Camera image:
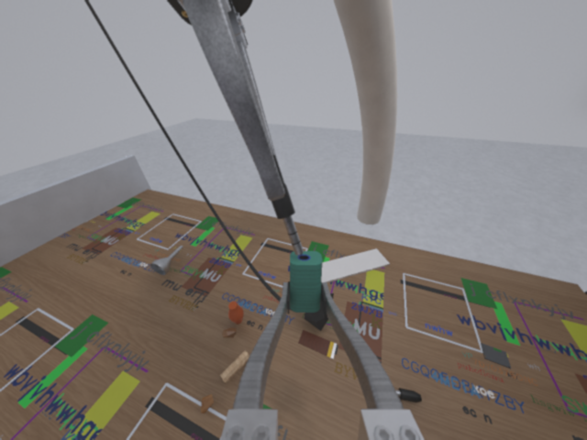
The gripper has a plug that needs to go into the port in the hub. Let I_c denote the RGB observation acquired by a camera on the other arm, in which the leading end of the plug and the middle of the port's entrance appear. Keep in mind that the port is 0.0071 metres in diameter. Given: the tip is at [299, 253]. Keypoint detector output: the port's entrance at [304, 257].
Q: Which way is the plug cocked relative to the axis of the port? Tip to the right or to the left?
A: right
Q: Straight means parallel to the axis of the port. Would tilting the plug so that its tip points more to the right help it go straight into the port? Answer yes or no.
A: no
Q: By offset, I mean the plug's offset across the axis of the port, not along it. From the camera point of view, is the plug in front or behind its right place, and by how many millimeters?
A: In front, 2.7 mm
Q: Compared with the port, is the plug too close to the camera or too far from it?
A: Too close
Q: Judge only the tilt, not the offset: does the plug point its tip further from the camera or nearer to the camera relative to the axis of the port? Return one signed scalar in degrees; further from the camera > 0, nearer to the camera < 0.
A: 0
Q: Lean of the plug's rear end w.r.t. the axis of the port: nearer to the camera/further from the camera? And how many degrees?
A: 0°
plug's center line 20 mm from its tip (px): [290, 228]
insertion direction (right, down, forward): [0.00, 0.95, 0.32]
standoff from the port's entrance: 4.4 mm
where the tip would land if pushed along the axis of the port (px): [299, 259]
